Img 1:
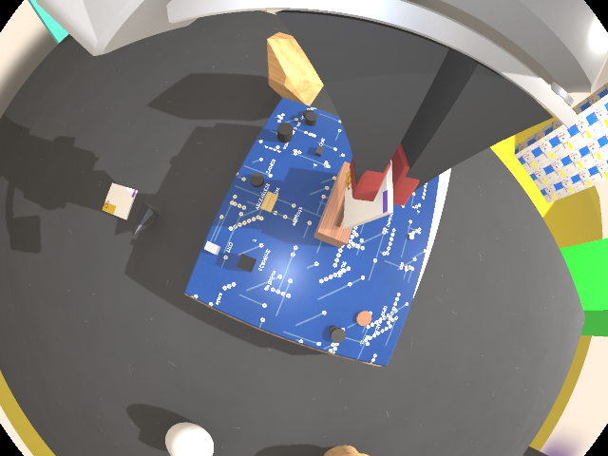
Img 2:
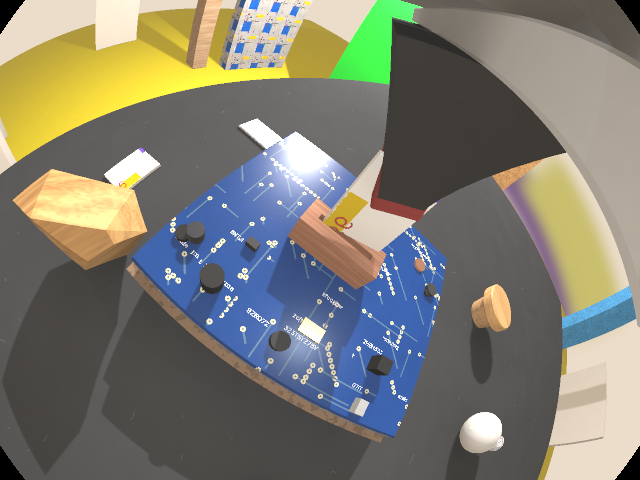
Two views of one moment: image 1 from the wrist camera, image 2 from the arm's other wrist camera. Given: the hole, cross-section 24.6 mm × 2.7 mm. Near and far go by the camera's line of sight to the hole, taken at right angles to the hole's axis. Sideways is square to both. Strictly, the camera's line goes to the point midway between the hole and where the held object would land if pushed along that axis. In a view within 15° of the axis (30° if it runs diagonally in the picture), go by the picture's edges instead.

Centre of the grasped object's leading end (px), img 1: (346, 200)
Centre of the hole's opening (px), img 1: (346, 200)
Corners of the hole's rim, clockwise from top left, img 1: (351, 174), (357, 177), (339, 227), (333, 225)
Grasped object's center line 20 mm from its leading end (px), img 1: (370, 184)
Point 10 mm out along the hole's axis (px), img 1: (353, 191)
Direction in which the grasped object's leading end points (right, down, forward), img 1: [-0.22, 0.15, 0.96]
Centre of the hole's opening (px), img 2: (346, 237)
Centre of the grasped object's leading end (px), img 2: (352, 236)
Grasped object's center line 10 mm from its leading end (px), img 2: (368, 219)
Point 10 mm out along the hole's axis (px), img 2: (361, 223)
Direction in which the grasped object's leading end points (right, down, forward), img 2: [-0.47, 0.53, 0.70]
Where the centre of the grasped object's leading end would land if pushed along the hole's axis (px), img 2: (348, 239)
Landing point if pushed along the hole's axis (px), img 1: (345, 202)
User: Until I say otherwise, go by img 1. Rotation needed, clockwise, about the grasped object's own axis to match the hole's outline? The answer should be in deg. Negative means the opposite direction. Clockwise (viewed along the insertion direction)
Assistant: 16
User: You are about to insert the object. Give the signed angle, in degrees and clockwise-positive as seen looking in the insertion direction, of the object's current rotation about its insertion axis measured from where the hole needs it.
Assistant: -16°
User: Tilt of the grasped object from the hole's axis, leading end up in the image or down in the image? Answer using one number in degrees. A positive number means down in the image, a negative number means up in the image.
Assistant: -2
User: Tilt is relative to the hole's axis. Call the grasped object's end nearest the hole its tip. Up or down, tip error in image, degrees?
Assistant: Up 2°
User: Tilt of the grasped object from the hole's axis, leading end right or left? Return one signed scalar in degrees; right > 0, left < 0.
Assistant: -7
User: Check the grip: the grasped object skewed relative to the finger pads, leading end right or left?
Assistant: Left
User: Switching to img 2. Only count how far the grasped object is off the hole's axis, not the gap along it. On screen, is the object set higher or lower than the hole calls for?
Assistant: lower
